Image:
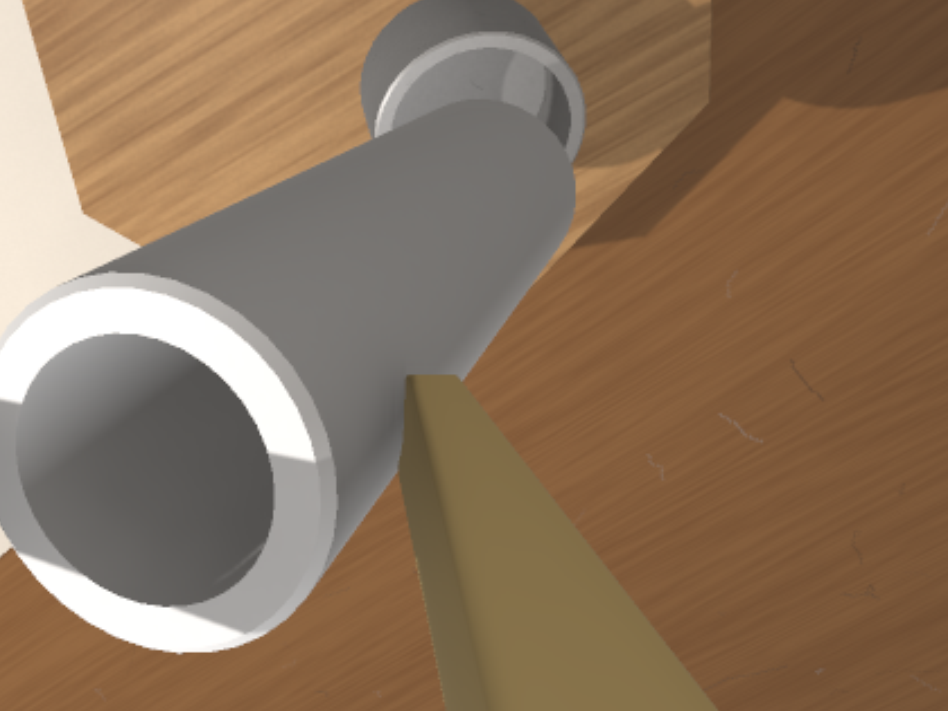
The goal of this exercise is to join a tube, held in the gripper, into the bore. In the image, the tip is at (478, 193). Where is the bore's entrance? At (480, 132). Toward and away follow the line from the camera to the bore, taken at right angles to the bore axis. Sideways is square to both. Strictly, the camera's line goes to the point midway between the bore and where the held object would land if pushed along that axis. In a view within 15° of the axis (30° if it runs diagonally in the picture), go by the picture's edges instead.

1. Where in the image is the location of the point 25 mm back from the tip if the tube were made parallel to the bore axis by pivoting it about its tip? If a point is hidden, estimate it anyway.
(521, 296)
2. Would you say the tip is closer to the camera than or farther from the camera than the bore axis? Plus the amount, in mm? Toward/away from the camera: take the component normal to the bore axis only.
0 mm
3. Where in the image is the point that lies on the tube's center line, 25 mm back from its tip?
(431, 232)
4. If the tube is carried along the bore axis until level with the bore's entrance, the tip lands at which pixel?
(457, 144)
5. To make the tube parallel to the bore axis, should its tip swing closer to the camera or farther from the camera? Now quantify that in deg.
26° closer
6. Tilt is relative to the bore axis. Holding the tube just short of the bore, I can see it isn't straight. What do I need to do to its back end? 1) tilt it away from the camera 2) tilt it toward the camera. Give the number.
1
